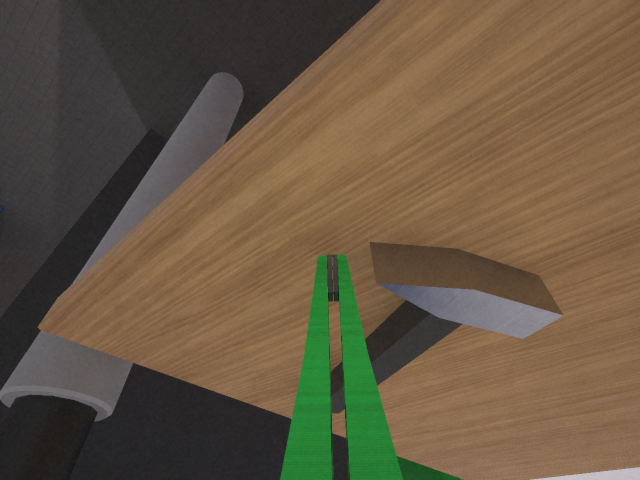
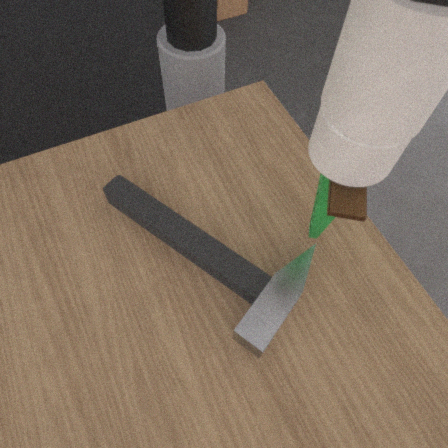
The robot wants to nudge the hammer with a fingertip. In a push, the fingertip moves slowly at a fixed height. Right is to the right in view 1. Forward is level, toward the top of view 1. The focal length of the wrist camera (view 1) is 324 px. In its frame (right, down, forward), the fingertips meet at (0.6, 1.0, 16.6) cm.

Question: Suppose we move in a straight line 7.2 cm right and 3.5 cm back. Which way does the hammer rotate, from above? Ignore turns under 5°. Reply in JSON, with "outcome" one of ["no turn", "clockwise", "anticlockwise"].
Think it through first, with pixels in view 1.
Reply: The push goes from (332, 259) to (452, 298).
In view 1, it goes mostly right.
The center of mass is at (460, 300). Projected to the push's height, it's at (458, 295).
The push's line passes through the center of mass.
Pushing right, through the center of mass, slides it with almost no turn.
Answer: {"outcome": "no turn"}
